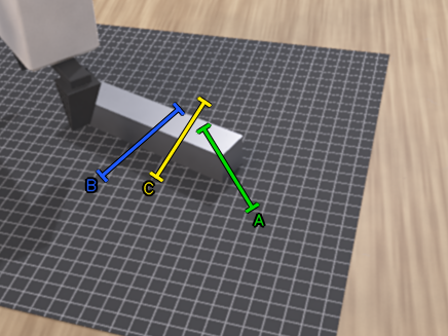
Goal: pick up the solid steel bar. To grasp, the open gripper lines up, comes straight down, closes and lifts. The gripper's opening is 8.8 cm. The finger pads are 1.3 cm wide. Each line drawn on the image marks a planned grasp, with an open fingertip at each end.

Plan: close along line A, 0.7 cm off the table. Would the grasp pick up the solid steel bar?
No.
